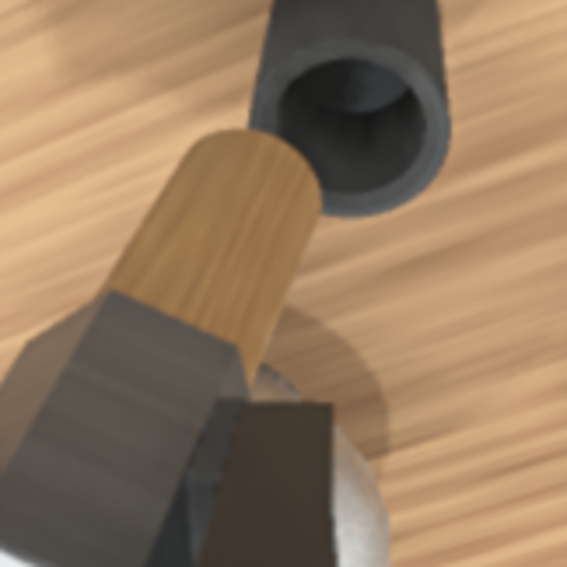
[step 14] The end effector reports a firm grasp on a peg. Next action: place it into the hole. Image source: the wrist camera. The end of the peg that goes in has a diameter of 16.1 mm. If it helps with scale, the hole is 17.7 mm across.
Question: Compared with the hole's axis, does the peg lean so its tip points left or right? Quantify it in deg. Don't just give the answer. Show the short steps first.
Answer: Tip at [251, 188]
50 mm back along its center line: [79, 527]
If it were straight, that would be at [197, 536]
The difference has a component of 120.0 px left
At about 13.11 px/mm, that's 120.0 / 13.11 = 9.2 mm
Its rear end leans asin(9.2 / 50) = 11° that way, so its tip points right
So: 11° right
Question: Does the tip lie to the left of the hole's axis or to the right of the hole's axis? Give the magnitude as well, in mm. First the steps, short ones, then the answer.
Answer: Tip at [251, 188], hole at [349, 133]
Gap along the axis ≈ 9.5 mm
Pushed straight in, it lands at [259, 144]
Its miss has a component of 88.2 px left
Scale that way ≈ 8.79 px/mm
Offset = 88.2 / 8.79 = 10.0 mm
So: 10.0 mm left
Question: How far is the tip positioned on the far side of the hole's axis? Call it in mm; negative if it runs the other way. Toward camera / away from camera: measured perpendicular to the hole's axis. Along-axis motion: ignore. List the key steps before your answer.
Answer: Tip at [251, 188], hole at [349, 133]
Gap along the axis ≈ 9.5 mm
Pushed straight in, it lands at [259, 144]
Its miss has a component of 20.9 px to the far side
Scale that way ≈ 7.7 px/mm
Offset = 20.9 / 7.7 = 2.7 mm
So: 2.7
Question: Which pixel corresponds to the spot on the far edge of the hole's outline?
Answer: [340, 199]
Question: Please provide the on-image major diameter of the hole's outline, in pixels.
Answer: 155
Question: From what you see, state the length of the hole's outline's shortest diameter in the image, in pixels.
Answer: 136
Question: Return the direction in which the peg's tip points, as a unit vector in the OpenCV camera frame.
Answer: [0.13, -0.53, 0.84]
